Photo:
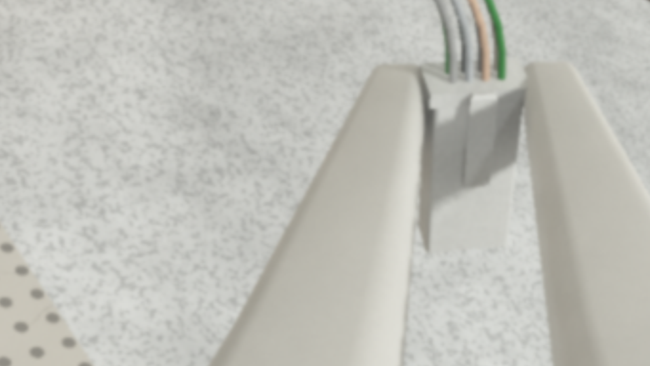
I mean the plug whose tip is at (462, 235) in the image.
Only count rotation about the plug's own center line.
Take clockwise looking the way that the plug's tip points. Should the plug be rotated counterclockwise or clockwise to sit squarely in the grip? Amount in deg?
clockwise, 13 degrees

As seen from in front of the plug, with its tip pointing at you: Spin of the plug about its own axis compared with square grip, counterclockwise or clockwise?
clockwise

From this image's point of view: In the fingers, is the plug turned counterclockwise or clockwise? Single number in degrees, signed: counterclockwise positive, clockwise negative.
+13

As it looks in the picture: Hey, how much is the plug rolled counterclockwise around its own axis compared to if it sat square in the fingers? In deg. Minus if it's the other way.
+13
